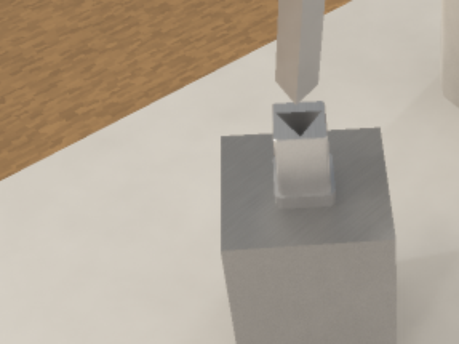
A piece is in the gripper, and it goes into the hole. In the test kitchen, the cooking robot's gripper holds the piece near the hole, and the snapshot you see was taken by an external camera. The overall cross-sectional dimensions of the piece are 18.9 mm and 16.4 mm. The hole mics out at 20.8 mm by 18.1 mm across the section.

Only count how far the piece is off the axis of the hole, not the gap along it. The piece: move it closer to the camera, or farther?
Farther

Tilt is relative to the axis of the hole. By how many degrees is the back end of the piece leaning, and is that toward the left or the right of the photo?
7°, toward the right.
